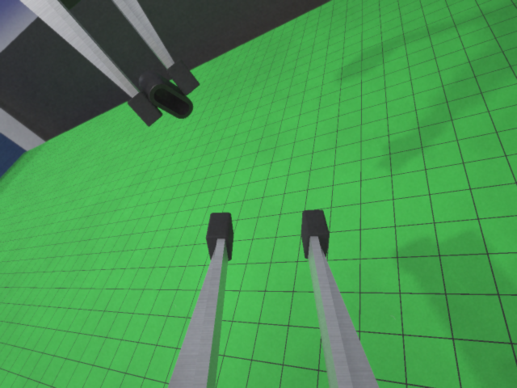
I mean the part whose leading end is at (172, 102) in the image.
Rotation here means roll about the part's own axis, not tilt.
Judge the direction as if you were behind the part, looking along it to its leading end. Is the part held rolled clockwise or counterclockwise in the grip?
clockwise

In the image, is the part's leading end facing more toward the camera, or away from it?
toward

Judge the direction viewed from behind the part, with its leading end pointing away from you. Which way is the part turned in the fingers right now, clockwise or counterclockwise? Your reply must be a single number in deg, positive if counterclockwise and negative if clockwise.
-18

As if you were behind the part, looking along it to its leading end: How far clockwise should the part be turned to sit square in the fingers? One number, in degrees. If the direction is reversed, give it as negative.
-18

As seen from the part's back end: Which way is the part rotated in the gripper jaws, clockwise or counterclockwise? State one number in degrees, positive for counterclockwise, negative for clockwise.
-18
